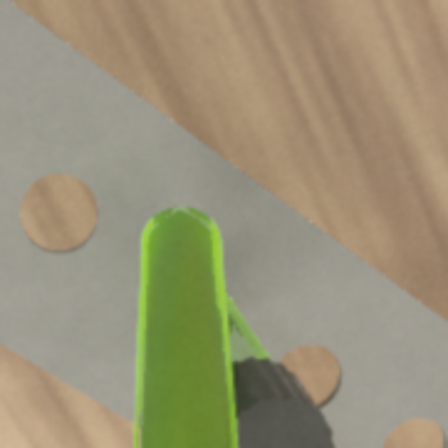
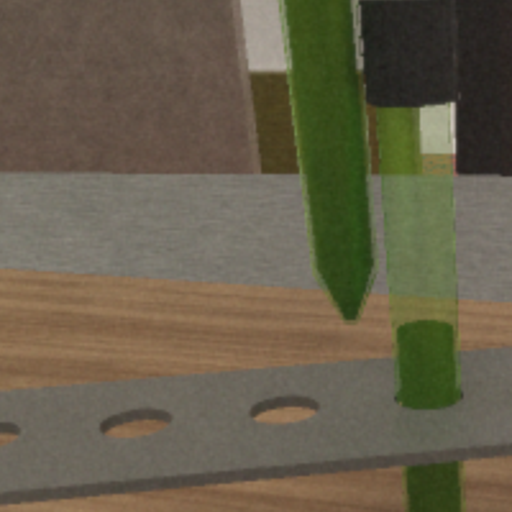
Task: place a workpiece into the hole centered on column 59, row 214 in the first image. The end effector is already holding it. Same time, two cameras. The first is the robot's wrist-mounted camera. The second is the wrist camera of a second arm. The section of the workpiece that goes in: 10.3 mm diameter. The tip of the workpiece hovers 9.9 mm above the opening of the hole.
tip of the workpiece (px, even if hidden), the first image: (180, 215)
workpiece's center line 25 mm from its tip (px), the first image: (182, 301)
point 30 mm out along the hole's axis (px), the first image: (77, 271)
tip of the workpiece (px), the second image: (350, 321)
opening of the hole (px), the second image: (284, 409)
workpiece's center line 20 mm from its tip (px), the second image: (338, 204)
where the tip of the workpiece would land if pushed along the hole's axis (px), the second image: (356, 378)
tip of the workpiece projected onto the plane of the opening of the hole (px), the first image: (169, 199)
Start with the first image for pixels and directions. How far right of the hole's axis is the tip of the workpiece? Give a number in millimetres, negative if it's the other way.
15.6
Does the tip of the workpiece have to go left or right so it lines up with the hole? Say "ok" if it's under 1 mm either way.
left
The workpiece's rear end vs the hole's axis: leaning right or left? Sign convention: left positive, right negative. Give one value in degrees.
8.4
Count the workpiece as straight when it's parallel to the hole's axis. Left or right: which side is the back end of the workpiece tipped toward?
Left
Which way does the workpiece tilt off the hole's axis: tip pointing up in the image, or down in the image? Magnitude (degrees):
9.9° up
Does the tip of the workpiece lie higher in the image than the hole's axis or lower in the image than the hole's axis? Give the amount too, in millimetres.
1.5 mm higher
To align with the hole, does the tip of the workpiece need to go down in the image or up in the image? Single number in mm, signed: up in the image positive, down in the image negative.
-1.5
